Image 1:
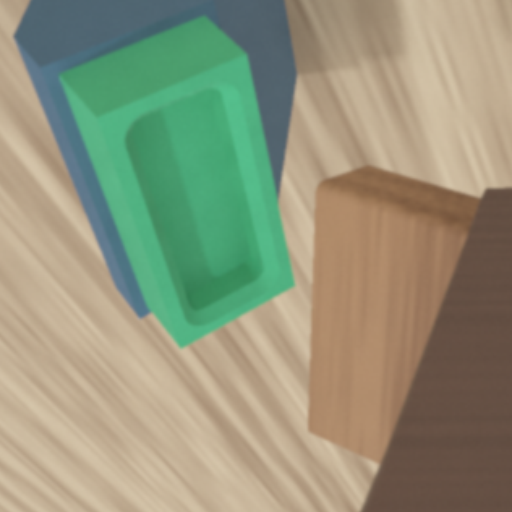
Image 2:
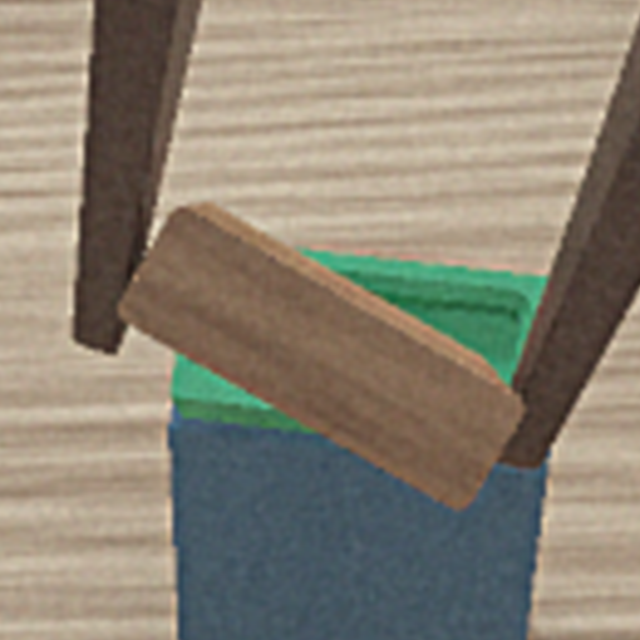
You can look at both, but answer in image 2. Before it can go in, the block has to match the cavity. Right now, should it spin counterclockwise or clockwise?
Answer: counterclockwise

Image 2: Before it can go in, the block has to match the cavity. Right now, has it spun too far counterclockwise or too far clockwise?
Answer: clockwise

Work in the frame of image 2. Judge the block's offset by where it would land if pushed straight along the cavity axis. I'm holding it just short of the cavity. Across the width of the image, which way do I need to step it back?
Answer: To the right.

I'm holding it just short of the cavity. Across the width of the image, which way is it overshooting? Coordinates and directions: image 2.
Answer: To the left.

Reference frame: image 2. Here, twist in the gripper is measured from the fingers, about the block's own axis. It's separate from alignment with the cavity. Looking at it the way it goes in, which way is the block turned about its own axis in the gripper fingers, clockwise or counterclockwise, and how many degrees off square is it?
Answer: 14° clockwise

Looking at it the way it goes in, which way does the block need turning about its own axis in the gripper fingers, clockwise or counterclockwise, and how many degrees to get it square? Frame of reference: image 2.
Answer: 14° counterclockwise

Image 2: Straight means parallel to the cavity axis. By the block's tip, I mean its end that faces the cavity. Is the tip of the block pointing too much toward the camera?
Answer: No

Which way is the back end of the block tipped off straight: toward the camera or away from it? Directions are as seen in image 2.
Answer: The back end is tipped toward the camera.

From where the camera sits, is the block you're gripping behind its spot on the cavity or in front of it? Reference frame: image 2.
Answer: In front

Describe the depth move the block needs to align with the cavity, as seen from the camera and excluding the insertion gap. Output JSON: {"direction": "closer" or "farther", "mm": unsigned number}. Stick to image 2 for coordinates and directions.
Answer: {"direction": "farther", "mm": 5}
